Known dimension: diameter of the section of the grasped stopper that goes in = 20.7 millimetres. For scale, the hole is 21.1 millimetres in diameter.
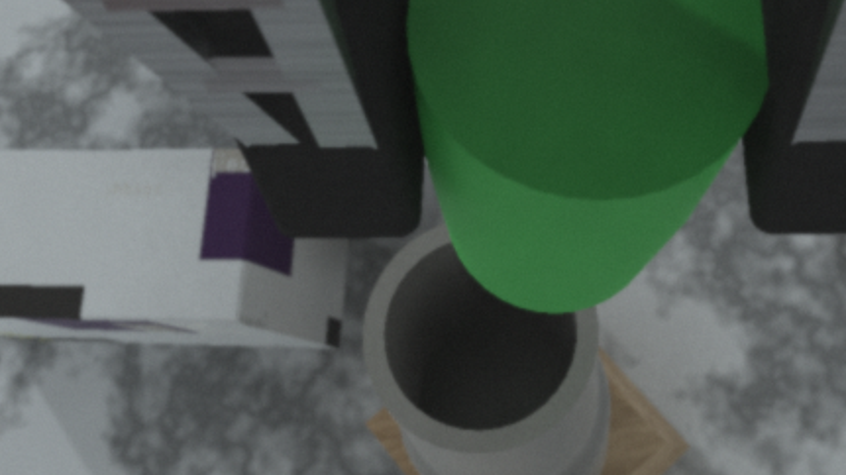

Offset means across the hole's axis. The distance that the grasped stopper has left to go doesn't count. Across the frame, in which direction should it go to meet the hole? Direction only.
left

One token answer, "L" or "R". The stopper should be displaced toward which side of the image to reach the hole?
L

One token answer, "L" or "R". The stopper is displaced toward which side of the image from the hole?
R

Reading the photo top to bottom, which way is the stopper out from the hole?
Toward the top

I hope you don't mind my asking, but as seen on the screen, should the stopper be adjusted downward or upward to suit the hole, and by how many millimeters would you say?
Downward, 1.0 mm

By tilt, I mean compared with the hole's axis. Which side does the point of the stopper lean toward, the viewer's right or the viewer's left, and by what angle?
The viewer's left, 6°

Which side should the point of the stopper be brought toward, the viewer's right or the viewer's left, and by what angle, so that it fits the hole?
The viewer's right, 6°

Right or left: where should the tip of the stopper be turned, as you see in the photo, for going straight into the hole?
right
